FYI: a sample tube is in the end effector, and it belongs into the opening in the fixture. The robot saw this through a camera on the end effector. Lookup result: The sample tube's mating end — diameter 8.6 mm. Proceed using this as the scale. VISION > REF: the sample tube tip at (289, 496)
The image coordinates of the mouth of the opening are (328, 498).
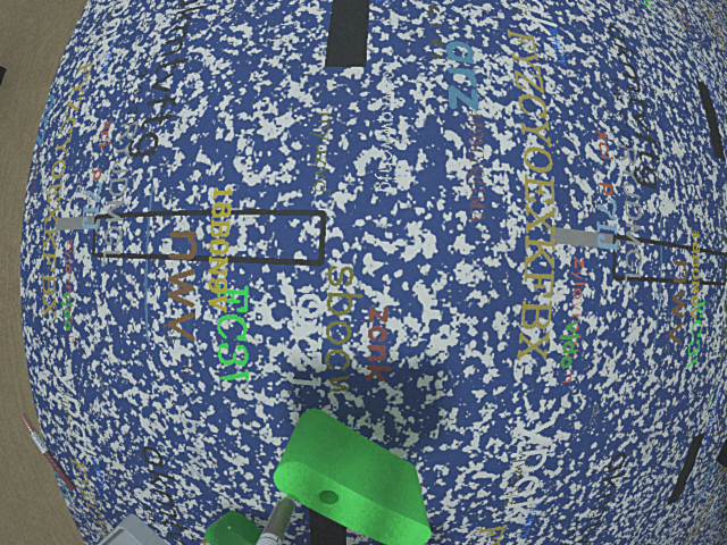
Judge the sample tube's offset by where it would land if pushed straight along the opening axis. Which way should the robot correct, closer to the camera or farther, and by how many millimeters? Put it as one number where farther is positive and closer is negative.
-5.1 mm
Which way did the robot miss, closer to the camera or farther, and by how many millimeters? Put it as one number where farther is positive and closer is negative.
+5.1 mm
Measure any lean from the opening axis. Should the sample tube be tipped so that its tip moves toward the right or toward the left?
Its tip should move toward the left.
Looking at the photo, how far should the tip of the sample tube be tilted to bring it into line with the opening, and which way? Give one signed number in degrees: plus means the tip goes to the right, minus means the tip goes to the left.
-2°
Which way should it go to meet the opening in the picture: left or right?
Right
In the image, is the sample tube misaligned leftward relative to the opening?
Yes
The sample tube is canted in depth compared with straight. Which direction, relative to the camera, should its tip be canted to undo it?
Toward the camera
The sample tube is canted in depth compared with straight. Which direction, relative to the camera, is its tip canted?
Away from the camera
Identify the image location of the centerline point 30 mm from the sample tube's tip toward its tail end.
(273, 533)
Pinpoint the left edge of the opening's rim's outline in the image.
(318, 496)
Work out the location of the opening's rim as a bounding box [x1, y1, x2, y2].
[318, 491, 338, 505]
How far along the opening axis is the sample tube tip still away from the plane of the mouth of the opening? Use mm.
0.3 mm
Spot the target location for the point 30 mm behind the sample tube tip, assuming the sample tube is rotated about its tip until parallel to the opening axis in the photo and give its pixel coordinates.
(275, 539)
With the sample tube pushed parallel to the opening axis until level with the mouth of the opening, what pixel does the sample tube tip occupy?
(289, 496)
